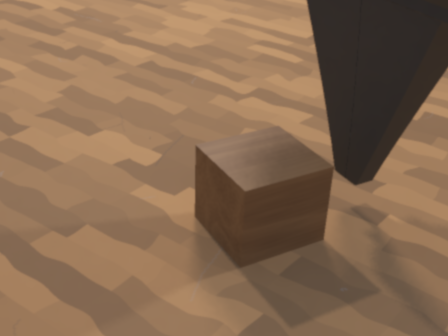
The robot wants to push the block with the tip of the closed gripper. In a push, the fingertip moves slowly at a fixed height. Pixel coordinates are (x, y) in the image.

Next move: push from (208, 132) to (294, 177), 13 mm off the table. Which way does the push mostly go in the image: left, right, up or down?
right

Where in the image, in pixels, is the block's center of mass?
(260, 192)

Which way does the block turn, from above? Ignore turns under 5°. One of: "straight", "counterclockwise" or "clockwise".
clockwise
